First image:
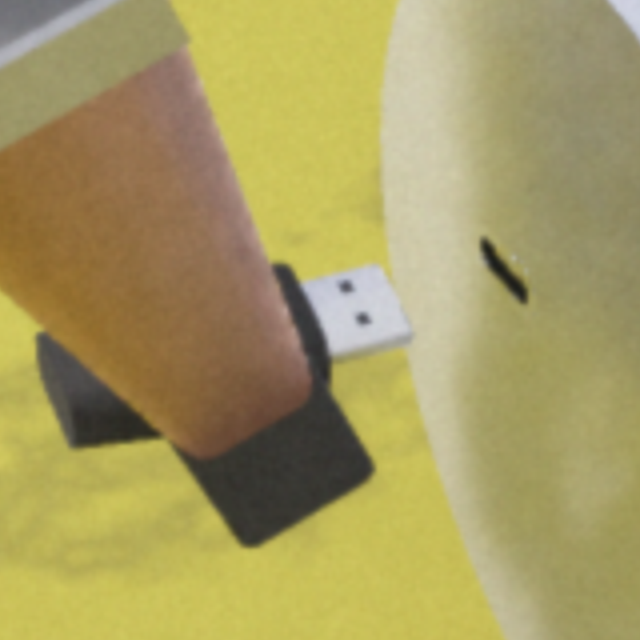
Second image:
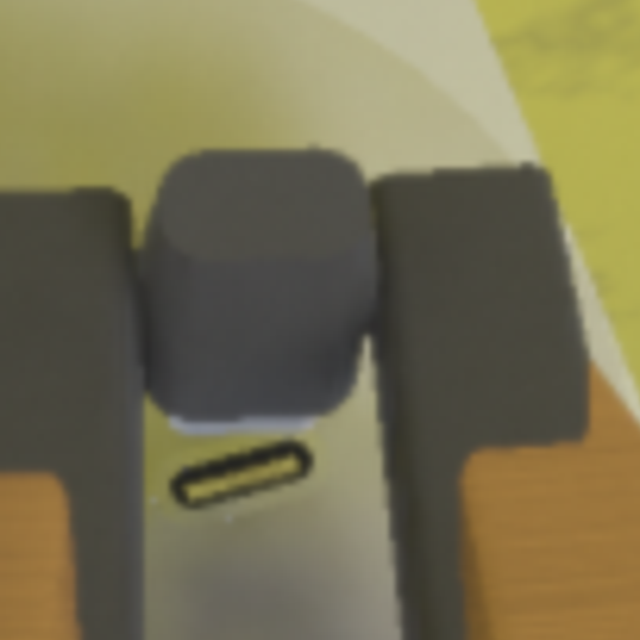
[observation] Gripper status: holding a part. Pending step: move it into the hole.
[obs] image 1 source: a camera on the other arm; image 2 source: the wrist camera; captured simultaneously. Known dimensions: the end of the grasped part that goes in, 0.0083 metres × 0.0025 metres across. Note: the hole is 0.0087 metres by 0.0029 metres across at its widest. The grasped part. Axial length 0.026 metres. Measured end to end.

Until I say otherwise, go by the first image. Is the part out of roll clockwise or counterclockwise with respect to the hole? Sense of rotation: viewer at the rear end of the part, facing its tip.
Clockwise
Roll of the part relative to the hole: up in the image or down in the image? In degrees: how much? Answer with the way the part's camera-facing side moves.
14° down
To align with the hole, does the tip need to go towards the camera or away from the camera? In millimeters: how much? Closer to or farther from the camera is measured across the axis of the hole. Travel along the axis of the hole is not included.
1 mm towards
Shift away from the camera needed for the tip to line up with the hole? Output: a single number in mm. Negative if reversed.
-1
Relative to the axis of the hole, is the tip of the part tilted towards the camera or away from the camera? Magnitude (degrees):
4° towards
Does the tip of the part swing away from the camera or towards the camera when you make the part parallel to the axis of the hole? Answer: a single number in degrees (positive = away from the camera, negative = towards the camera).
4
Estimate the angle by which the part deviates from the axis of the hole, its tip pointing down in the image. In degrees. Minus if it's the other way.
1
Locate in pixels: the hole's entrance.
(504, 270)
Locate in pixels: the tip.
(395, 304)
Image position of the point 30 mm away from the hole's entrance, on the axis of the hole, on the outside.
(135, 375)
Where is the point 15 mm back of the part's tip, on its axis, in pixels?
(205, 352)
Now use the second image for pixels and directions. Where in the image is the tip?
(243, 414)
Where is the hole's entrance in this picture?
(241, 474)
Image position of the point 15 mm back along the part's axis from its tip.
(254, 305)
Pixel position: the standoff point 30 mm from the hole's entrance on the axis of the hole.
(226, 281)
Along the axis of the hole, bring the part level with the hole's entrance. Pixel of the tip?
(247, 464)
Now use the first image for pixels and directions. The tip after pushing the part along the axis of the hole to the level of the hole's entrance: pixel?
(501, 273)
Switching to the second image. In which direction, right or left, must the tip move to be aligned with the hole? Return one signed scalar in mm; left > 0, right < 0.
0
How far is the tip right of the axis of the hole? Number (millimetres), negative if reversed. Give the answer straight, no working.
0
